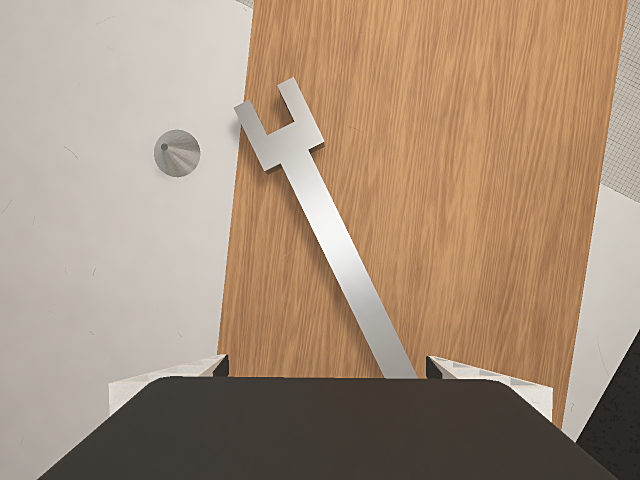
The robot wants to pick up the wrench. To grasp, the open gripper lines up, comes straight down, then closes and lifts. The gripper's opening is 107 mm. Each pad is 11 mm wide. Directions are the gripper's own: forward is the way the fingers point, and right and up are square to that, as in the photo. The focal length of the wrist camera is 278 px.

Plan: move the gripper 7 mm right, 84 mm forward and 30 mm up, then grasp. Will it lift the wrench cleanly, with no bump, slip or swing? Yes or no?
No

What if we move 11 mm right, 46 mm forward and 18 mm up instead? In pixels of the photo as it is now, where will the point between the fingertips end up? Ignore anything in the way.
(342, 308)

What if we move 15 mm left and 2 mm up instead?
(298, 360)

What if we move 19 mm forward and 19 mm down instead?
(326, 379)

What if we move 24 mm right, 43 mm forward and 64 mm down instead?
(360, 425)
